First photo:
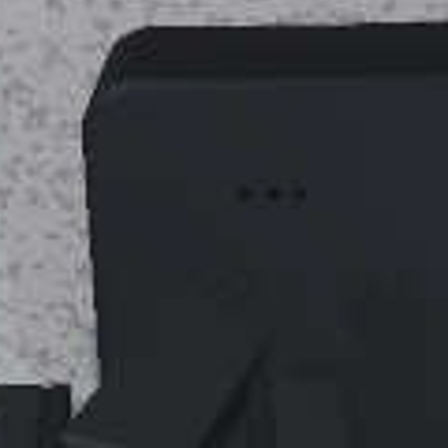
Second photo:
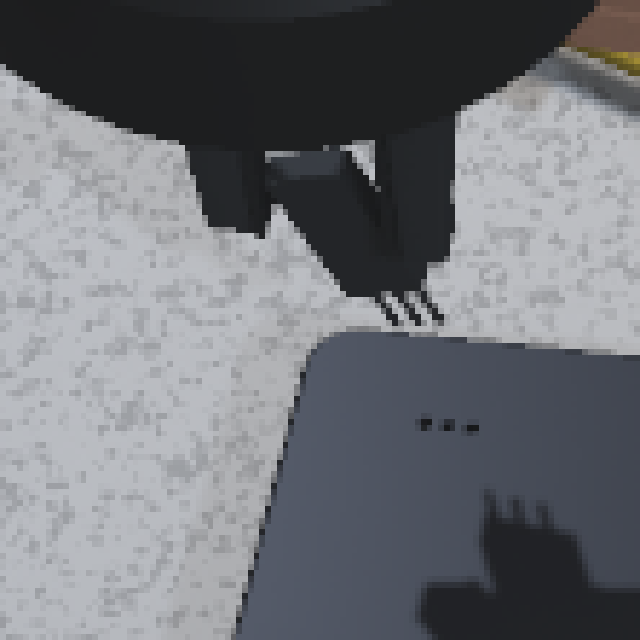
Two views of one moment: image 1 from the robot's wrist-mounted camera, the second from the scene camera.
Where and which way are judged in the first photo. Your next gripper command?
Swing the gripped connector's tail end 16 degrees right, pivoting on its tip. Move the gripped connector 0.8 mm right and 1.7 mm farther from the camera. Then guide it straight in.
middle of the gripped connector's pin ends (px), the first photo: [258, 272]
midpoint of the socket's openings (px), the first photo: [273, 195]
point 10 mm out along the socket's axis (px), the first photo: [270, 252]
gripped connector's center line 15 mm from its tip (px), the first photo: [188, 376]
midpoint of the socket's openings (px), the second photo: [448, 425]
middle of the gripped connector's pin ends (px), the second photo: [419, 322]
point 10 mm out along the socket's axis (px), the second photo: [432, 371]
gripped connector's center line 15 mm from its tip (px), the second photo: [354, 233]
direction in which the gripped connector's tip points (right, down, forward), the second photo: [0.30, 0.47, 0.83]
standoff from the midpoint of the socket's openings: 16.1 mm
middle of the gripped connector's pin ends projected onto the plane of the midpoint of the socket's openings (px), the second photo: [444, 410]
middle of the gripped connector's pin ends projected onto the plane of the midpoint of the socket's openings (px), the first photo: [265, 179]
